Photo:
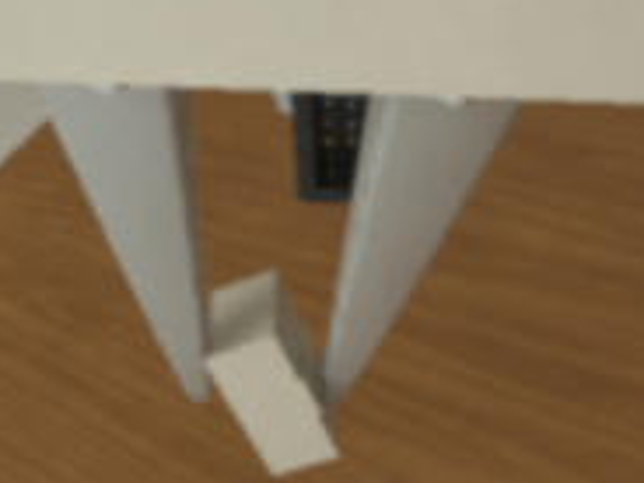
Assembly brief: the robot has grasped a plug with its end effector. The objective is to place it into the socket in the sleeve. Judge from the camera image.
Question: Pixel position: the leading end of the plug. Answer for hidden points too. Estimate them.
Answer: (274, 337)
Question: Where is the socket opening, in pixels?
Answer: (339, 144)
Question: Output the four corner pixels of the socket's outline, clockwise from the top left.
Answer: (310, 93), (368, 94), (366, 190), (314, 189)
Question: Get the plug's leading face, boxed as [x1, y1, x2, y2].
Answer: [213, 268, 331, 398]
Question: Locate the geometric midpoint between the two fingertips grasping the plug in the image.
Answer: (266, 393)
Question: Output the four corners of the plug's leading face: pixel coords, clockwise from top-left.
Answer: (213, 291), (275, 268), (331, 379), (274, 398)
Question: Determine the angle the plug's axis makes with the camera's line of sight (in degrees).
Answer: 37 degrees
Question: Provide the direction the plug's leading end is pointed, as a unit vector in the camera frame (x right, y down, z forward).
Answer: [0.01, -0.63, 0.77]
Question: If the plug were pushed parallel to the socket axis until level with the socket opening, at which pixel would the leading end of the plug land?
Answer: (304, 127)
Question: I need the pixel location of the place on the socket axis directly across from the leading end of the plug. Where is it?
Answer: (318, 353)
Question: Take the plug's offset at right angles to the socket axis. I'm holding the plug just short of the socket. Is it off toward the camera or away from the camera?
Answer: It's off toward the camera.
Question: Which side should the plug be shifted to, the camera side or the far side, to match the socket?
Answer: The far side, 4.3 mm.
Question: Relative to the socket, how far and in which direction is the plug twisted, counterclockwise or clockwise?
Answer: It's twisted 20° counterclockwise.
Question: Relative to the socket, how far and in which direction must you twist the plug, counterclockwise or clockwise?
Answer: Twist it 20° clockwise.
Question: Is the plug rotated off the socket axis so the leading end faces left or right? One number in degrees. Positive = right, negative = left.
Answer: -5
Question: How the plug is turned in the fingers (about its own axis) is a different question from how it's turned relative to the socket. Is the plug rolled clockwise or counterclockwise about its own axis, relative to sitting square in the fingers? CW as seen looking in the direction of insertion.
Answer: Counterclockwise
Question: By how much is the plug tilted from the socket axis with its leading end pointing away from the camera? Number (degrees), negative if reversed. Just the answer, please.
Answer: 17
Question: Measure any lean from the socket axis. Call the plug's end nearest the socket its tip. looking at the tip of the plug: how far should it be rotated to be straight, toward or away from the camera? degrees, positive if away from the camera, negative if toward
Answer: -17°
